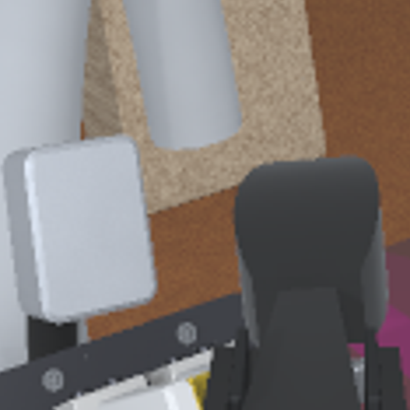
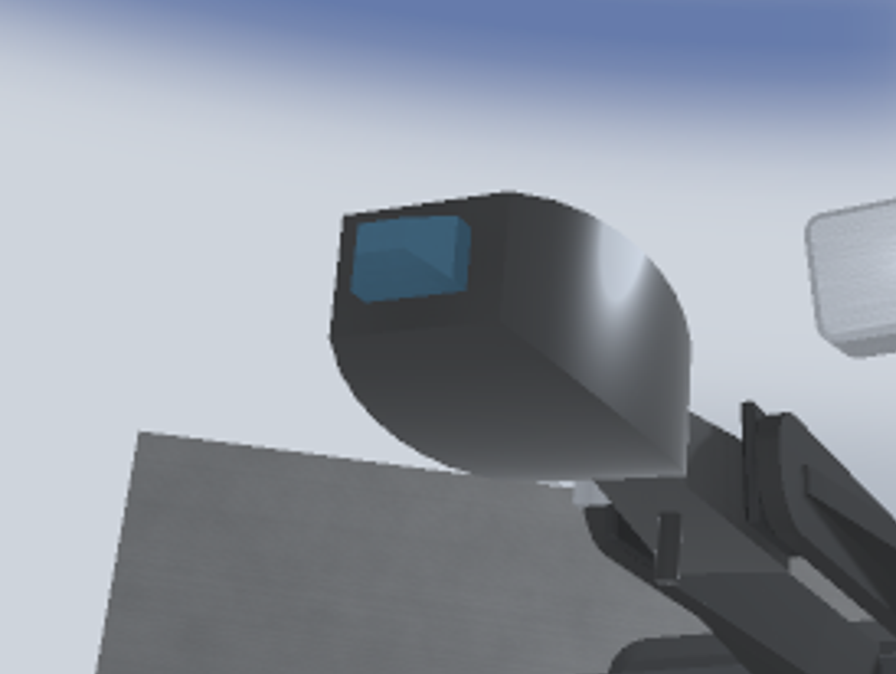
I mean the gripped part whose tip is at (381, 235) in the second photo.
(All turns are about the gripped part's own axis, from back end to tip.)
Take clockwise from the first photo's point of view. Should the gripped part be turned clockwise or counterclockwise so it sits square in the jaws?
Clockwise
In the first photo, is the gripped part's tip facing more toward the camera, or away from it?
Away
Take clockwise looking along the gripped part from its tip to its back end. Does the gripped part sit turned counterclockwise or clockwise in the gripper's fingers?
Clockwise
